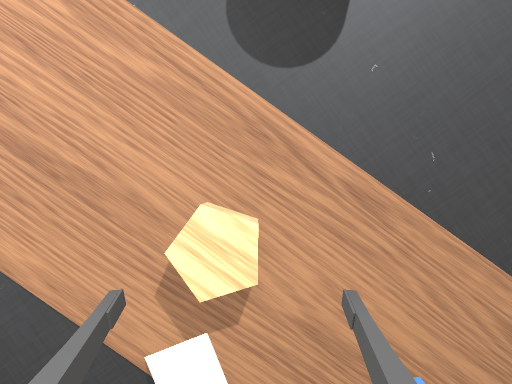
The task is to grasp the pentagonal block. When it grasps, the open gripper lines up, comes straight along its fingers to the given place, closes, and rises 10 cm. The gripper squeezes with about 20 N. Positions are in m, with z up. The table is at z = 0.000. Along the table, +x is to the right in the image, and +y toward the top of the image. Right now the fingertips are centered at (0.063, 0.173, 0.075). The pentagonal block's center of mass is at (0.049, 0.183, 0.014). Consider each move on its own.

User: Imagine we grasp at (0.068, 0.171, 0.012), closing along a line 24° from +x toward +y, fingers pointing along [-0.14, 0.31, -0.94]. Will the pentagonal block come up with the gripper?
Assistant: Yes

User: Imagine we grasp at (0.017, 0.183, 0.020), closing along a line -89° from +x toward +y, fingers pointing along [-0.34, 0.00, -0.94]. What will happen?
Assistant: It slips out as the fingers close.

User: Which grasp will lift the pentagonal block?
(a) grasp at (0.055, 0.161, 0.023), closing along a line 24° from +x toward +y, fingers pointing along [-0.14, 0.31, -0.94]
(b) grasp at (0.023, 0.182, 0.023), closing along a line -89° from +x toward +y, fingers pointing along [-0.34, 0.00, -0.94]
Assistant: (a)

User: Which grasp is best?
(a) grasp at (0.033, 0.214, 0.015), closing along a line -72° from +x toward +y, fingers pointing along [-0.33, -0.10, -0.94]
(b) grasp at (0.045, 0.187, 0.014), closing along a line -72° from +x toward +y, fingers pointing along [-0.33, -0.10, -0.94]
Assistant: (b)

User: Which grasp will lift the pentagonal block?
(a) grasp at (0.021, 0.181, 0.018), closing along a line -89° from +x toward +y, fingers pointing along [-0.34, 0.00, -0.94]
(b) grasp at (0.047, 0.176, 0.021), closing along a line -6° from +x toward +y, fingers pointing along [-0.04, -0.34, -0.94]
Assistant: (b)

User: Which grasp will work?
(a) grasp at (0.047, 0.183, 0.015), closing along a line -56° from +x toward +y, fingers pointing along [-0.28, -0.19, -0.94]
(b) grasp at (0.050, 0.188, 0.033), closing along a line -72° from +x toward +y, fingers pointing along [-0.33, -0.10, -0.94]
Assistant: (a)

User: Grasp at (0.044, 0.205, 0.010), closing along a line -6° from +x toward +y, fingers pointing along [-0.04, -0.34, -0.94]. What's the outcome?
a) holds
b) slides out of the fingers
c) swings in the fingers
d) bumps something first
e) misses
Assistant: a
